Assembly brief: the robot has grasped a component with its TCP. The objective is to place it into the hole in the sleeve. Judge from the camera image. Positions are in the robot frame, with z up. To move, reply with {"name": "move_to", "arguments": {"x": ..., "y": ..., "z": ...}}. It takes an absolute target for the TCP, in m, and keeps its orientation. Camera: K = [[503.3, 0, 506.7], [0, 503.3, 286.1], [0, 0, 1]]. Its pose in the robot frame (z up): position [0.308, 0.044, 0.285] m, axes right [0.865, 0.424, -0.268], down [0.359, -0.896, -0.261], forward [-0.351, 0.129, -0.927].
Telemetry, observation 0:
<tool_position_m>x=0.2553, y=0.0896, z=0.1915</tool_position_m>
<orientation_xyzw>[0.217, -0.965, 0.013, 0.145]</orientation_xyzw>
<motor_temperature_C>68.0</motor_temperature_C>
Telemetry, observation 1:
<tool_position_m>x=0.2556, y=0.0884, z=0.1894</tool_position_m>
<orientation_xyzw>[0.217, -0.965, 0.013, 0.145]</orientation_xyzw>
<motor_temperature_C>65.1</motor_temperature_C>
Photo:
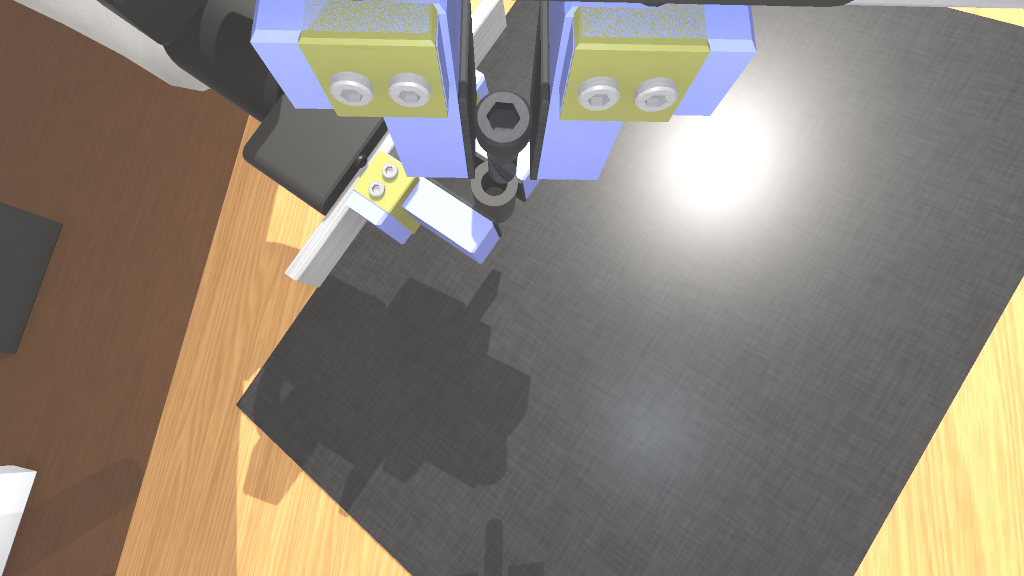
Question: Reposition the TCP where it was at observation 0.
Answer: {"name": "move_to", "arguments": {"x": 0.2553, "y": 0.0896, "z": 0.1915}}

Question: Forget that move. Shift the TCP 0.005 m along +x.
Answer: {"name": "move_to", "arguments": {"x": 0.2606, "y": 0.0884, "z": 0.1894}}

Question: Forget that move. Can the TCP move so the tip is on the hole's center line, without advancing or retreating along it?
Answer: {"name": "move_to", "arguments": {"x": 0.2523, "y": 0.0901, "z": 0.1907}}
